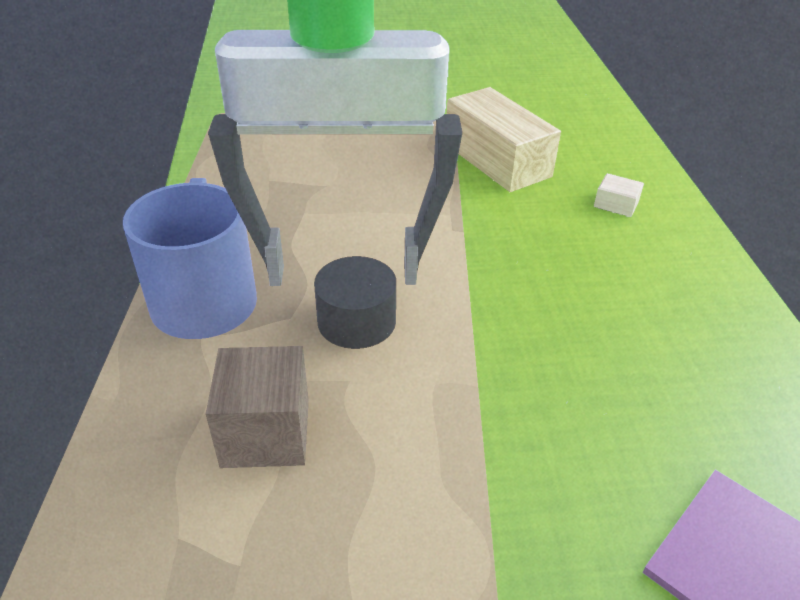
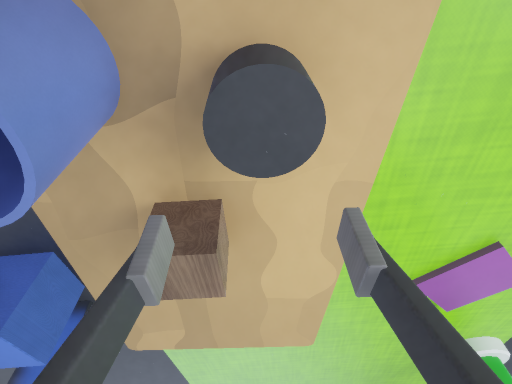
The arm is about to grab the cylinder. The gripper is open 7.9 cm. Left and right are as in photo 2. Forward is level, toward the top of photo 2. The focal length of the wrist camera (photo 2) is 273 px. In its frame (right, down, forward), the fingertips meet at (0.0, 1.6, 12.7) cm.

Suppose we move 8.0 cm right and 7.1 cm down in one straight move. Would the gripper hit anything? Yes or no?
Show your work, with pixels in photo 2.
Path of the gripper's tip: (255, 226) to (371, 146)
Height above the table: 7.2 cm to 0.1 cm
After 5.0 cm, a finger hits the cylinder at (237, 170).
Answer: Yes

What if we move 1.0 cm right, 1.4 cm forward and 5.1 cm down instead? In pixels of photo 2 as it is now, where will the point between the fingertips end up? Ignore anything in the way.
(269, 144)

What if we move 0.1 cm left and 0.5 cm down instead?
(252, 219)
